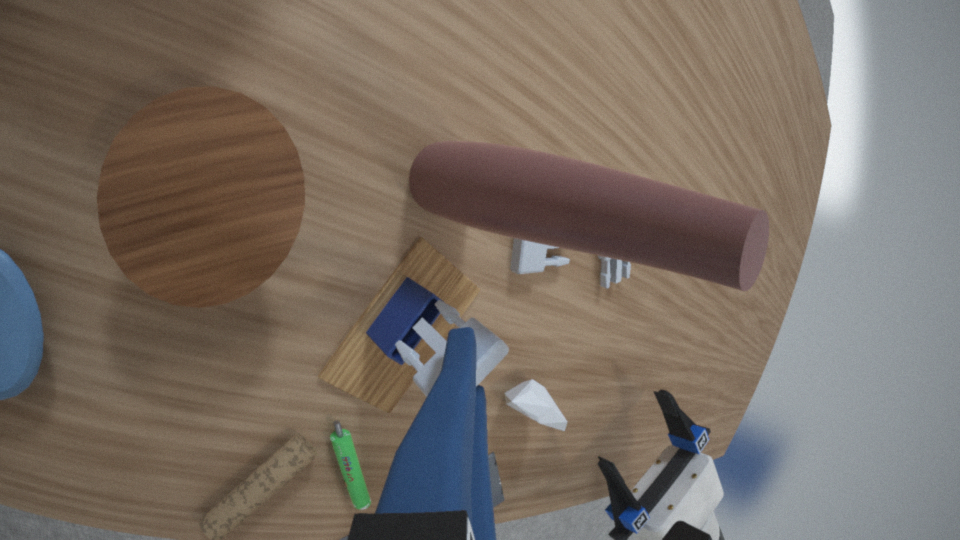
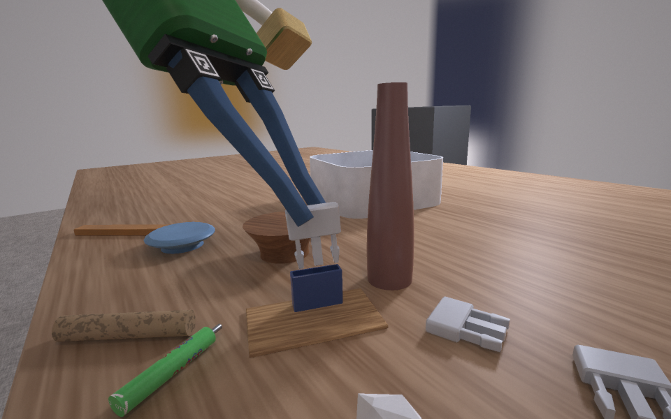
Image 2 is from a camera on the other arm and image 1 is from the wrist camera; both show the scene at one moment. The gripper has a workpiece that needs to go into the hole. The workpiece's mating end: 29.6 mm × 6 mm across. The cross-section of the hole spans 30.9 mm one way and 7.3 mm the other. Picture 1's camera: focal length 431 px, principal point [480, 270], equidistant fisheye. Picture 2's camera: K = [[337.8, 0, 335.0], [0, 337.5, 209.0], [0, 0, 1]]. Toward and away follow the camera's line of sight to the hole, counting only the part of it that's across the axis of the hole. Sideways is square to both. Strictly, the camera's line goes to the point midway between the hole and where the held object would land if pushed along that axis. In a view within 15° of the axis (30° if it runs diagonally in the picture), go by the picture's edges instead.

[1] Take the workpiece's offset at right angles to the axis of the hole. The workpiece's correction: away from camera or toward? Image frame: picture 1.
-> Away from the camera.

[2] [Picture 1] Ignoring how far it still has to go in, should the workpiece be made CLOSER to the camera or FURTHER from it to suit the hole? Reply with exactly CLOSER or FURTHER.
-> FURTHER

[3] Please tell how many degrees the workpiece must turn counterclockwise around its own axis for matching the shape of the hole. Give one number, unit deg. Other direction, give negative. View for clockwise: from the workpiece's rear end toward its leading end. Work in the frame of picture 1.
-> 6.7

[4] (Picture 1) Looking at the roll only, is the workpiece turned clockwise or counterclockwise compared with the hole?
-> clockwise

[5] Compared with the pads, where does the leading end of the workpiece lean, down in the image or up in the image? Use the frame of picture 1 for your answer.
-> up

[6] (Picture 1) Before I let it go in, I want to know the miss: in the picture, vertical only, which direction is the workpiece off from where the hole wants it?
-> Up

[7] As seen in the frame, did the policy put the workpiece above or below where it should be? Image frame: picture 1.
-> Above

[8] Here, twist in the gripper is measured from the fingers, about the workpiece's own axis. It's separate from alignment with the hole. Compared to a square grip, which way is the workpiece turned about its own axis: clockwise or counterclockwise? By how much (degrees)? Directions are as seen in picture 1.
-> 30.4° counterclockwise

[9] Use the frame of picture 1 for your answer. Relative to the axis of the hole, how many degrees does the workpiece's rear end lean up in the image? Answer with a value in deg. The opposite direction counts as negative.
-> -4.3

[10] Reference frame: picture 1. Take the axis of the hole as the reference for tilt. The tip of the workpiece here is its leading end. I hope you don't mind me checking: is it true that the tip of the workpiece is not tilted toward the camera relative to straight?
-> No
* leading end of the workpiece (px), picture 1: [420, 325]
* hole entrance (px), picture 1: [417, 330]
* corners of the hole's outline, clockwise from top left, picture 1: [433, 297], [443, 305], [402, 362], [390, 355]
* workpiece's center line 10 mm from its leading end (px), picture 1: [432, 337]
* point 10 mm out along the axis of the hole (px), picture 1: [428, 339]
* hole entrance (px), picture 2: [315, 270]
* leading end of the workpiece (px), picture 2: [318, 263]
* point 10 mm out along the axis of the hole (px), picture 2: [315, 256]
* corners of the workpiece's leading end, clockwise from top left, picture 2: [298, 264], [337, 258], [338, 262], [299, 269]
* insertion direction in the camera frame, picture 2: [0.03, 0.96, 0.28]
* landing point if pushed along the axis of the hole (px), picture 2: [318, 268]
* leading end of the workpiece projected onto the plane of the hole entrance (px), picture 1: [417, 322]

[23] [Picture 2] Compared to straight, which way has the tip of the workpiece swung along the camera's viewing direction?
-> Away from the camera

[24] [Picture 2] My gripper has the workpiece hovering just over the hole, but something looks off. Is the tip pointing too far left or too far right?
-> Too far right.

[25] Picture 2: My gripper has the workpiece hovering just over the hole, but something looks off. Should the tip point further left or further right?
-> Further left.

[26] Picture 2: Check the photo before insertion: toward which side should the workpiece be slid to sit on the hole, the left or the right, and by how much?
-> The left, 2.0 mm
